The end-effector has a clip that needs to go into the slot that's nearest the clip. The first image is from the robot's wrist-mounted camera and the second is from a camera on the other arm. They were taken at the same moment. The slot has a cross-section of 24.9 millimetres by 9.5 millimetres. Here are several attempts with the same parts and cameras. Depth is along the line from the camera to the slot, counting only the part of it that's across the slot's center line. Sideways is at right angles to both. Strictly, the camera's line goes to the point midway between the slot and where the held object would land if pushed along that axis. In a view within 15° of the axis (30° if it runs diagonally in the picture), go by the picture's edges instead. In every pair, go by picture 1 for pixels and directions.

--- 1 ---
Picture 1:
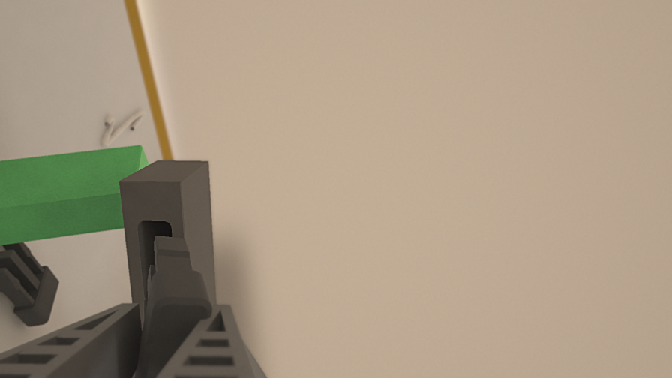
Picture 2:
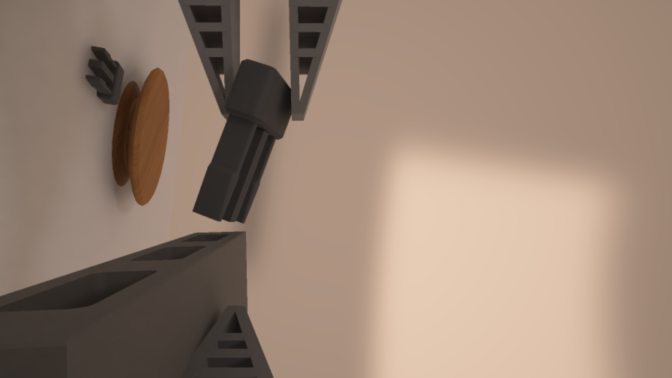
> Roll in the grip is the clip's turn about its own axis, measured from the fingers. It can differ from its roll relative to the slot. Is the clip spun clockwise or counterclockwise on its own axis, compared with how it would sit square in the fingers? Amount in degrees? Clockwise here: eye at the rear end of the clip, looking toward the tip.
clockwise, 14°
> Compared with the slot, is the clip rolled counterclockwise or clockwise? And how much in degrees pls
clockwise, 14°
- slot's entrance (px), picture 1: (157, 262)
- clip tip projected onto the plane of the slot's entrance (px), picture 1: (170, 264)

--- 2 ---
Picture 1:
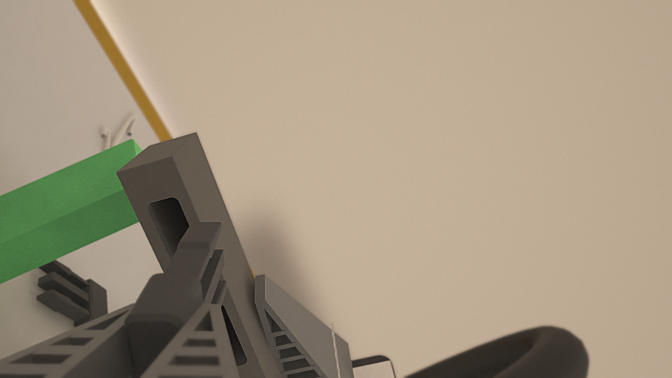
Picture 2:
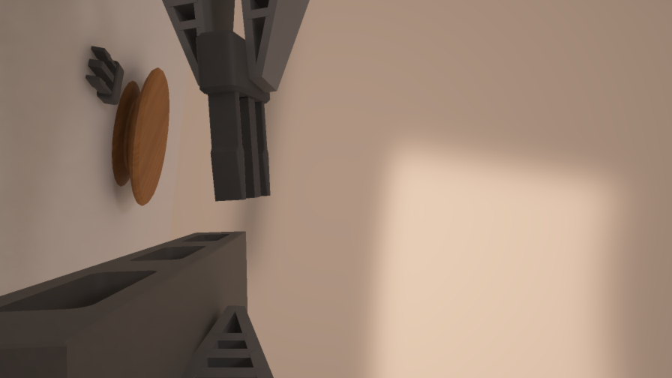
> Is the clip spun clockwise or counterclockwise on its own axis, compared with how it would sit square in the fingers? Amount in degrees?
0°
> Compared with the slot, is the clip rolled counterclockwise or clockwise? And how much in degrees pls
clockwise, 17°
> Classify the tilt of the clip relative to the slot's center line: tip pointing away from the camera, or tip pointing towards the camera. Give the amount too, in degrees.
towards, 4°
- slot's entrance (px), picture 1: (177, 237)
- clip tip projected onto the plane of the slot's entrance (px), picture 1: (217, 238)
